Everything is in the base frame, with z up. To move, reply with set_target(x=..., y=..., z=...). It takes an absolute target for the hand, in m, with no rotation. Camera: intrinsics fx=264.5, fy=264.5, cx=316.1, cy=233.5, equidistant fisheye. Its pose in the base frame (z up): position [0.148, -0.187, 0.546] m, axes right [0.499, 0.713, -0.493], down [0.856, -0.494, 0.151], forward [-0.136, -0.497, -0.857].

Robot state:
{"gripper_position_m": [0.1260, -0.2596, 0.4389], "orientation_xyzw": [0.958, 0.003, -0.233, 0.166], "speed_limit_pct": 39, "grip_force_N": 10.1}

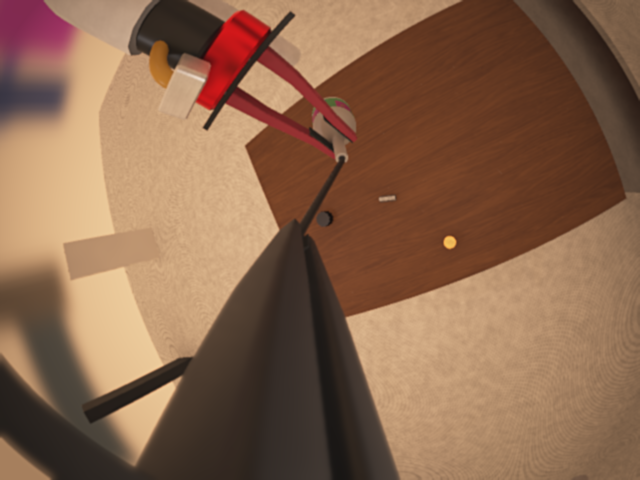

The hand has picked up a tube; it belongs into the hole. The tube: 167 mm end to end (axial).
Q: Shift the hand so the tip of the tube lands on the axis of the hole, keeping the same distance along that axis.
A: set_target(x=0.1259, y=-0.2593, z=0.4391)

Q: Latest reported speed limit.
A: 39%
